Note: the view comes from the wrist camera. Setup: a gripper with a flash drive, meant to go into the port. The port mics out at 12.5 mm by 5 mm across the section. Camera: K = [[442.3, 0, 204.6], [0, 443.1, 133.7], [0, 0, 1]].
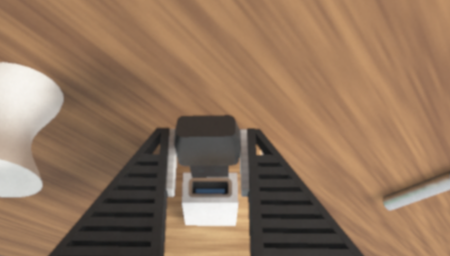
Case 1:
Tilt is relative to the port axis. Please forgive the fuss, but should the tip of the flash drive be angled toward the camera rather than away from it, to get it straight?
Yes
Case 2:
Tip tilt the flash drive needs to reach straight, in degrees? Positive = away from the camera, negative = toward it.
-2°
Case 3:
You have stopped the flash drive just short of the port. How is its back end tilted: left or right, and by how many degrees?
Left, 2°
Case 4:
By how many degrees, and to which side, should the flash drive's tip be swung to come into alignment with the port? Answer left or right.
2 degrees, left
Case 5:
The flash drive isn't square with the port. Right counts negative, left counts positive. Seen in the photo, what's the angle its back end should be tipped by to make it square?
-2°
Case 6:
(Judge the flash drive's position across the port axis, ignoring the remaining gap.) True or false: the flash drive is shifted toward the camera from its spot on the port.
False
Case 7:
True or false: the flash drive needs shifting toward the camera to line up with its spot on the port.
True
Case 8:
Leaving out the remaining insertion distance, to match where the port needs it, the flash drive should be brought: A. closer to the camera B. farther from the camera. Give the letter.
A
